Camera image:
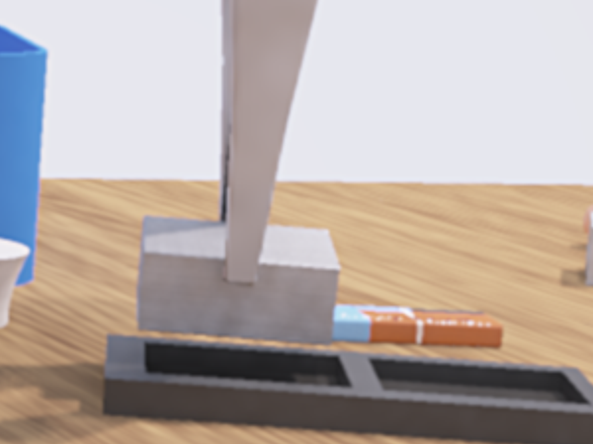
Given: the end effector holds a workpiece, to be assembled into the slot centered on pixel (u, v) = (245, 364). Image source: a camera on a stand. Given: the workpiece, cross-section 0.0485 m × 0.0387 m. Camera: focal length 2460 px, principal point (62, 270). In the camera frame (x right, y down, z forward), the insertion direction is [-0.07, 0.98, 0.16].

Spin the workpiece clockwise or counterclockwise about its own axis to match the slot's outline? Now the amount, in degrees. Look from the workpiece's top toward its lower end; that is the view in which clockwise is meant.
0°
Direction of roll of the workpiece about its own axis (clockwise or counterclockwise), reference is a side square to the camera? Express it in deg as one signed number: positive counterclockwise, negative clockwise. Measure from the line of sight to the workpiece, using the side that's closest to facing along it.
4
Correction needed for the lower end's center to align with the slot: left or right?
Right
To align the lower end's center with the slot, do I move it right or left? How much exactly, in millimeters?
Right, 5 mm
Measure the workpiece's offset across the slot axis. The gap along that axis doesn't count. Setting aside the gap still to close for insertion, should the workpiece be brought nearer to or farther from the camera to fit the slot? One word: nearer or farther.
nearer
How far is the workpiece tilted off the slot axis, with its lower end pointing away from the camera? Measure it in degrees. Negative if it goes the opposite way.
6
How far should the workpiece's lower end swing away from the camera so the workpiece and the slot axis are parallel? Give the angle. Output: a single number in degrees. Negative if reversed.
-6
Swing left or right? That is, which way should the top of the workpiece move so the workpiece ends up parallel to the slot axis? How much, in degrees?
Left, 1°
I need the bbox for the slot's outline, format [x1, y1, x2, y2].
[143, 341, 353, 388]
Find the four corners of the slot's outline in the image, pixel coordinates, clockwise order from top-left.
(143, 341), (339, 355), (353, 388), (144, 373)
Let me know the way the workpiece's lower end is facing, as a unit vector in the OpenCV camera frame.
[-0.08, 0.96, 0.26]
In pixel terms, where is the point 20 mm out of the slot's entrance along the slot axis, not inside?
(251, 284)
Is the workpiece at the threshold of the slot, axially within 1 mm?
No
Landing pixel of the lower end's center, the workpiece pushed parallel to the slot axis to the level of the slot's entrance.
(228, 346)
